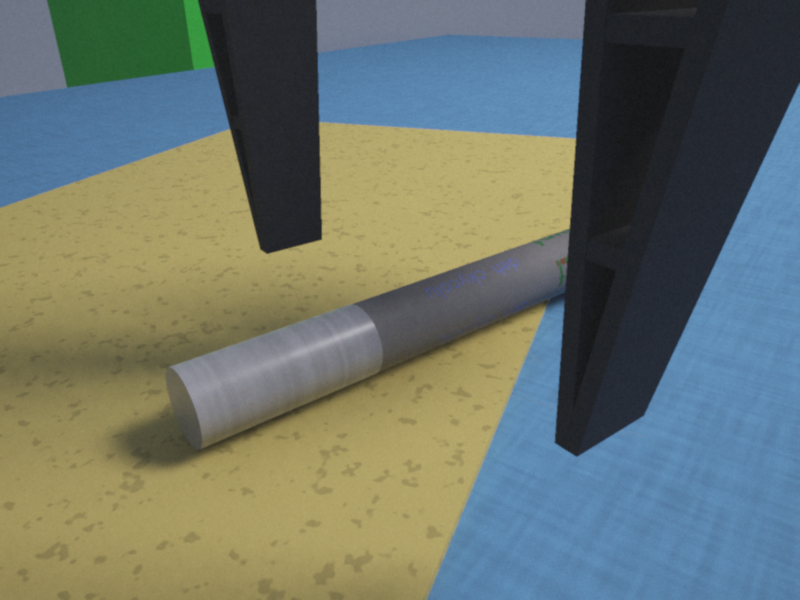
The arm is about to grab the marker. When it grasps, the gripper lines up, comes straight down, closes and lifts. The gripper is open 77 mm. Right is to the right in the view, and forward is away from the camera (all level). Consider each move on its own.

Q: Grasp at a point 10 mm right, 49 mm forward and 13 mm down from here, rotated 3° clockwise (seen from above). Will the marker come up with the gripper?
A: No

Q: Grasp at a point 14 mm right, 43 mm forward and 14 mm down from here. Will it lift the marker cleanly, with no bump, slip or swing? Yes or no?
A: No

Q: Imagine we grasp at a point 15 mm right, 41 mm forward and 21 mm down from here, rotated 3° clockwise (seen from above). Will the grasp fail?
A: No.

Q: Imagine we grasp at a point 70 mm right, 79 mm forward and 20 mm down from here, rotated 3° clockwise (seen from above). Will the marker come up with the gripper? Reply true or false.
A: true

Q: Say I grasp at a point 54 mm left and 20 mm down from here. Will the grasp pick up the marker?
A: No

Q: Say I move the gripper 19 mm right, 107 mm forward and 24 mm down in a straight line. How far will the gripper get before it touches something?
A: About 89 mm
